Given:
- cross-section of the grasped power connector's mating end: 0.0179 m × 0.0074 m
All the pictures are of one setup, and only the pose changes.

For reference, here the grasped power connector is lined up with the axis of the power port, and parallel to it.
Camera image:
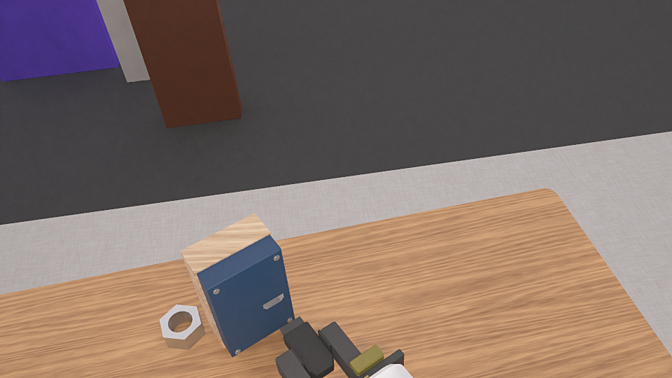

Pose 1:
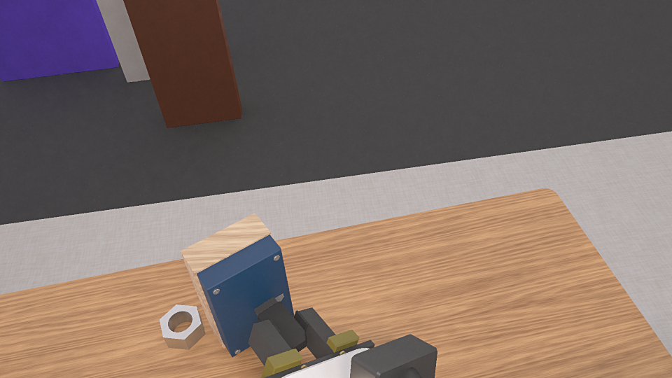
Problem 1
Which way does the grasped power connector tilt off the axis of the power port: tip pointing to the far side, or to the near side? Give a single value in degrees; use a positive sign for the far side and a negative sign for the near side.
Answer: 2

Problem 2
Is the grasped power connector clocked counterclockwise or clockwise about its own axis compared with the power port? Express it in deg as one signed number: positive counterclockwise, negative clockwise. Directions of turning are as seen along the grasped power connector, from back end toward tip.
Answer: 2

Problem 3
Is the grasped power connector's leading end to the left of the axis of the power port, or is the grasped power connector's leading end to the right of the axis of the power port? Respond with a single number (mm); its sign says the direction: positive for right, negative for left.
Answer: -7

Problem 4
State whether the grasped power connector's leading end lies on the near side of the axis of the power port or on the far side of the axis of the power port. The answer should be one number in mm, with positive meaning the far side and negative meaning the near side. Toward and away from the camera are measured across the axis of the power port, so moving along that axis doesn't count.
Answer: -5
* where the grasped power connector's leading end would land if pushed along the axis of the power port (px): [264, 305]

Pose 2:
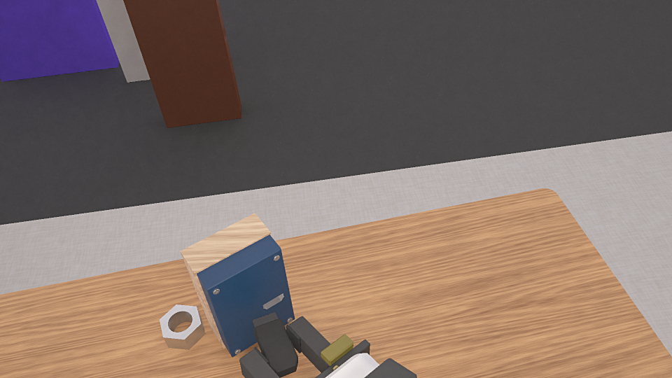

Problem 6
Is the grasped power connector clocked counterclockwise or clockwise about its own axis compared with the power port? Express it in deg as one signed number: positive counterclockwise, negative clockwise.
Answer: -5

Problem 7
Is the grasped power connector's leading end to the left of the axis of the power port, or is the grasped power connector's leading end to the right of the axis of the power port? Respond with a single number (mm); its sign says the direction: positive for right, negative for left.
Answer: -13

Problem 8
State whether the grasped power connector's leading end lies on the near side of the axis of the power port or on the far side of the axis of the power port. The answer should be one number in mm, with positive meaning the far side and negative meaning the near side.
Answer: -5
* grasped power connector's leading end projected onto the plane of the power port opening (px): [257, 309]

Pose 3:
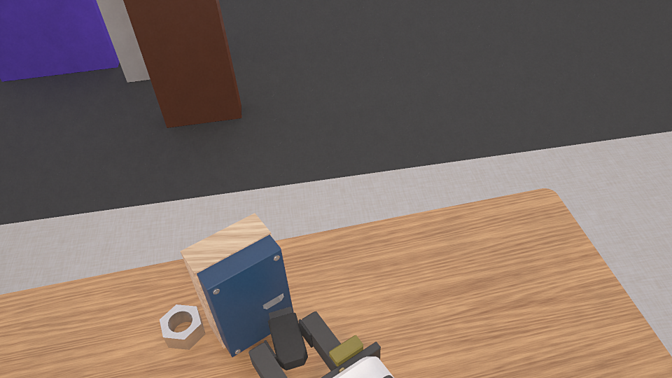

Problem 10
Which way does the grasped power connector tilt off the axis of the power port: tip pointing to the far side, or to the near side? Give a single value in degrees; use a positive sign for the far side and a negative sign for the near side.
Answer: 10

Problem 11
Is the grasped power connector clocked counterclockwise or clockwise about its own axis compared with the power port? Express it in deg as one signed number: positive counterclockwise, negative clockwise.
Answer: 0

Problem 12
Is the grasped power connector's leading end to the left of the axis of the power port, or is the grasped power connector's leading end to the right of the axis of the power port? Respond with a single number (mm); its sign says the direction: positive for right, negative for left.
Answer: -1

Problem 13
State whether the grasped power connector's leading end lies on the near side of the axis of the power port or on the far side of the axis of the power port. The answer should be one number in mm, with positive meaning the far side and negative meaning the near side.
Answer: -3
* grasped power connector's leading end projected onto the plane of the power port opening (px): [271, 300]

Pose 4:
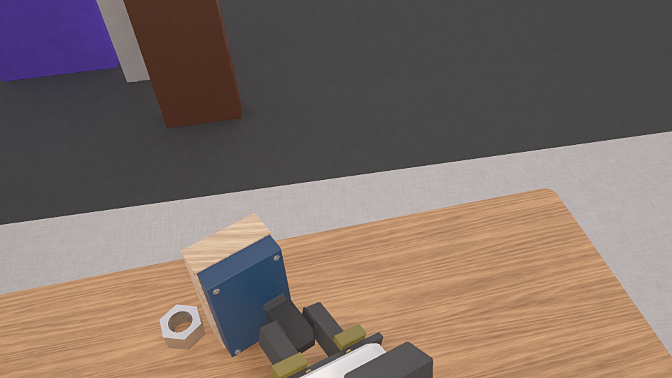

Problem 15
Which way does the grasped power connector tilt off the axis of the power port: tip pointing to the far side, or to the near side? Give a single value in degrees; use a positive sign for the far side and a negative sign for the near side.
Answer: 0

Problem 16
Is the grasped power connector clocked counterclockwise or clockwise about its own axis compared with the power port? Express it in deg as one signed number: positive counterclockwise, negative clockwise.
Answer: 0

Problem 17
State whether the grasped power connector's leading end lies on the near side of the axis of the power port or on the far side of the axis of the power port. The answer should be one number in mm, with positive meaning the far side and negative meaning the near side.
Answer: 0
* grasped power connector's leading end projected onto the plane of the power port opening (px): [273, 302]
